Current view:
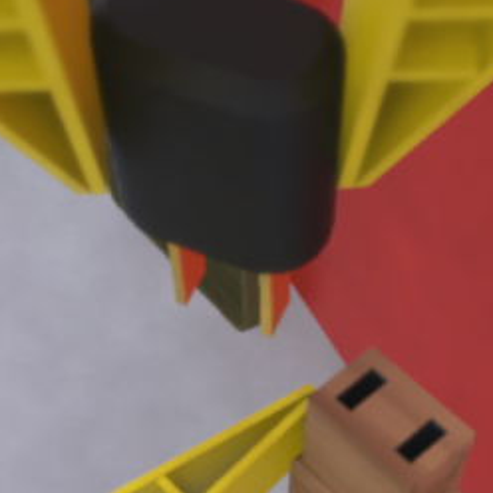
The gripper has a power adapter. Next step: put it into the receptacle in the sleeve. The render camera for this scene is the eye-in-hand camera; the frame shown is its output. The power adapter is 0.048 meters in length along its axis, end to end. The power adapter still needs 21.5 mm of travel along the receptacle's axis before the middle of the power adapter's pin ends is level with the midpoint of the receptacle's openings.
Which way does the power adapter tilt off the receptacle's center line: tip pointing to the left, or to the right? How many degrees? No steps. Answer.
Right, 0.7°
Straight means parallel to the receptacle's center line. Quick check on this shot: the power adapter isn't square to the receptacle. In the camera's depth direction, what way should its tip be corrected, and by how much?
Toward the camera, 4.3°
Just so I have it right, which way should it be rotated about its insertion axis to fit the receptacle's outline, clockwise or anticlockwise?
Clockwise
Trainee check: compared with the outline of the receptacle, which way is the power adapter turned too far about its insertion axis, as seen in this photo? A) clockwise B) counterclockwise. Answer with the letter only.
B
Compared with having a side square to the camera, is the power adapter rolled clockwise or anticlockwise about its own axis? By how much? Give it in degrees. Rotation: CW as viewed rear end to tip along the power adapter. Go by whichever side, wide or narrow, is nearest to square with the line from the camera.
Clockwise, 27.6°
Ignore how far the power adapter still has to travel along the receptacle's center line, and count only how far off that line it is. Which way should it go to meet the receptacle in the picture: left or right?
Right
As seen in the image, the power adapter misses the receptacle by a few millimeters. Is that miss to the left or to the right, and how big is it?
To the left, 24.2 mm
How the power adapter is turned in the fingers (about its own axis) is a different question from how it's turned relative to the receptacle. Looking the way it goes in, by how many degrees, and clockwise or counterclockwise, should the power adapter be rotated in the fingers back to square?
It should be rotated 26.3° counterclockwise back to square.
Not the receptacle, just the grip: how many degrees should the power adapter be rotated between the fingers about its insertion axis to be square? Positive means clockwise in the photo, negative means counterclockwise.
-26.3°
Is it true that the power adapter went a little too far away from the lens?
Yes
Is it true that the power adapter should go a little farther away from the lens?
No
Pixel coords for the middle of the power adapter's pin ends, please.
x=233, y=303
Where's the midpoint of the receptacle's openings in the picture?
x=391, y=414
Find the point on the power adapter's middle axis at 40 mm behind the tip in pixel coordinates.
x=218, y=79
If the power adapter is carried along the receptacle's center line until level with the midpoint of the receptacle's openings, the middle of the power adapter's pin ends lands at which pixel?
x=235, y=392
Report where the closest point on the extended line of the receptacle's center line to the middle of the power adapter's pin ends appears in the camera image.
x=408, y=328
